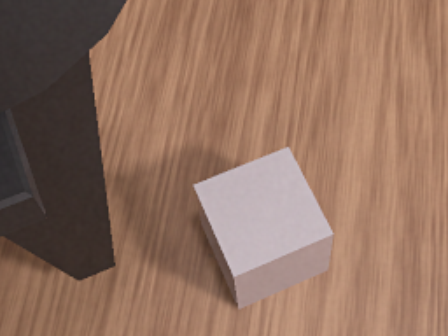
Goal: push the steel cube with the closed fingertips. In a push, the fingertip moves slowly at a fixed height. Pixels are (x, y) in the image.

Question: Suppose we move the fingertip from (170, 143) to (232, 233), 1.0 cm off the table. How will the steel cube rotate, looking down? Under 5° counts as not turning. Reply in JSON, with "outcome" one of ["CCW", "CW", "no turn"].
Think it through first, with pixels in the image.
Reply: In the image, it goes mostly down.
The center of mass is at (263, 229).
The push's line passes left of the center of mass.
Pushing down, left of the center of mass, turns it counterclockwise.
Answer: {"outcome": "CCW"}
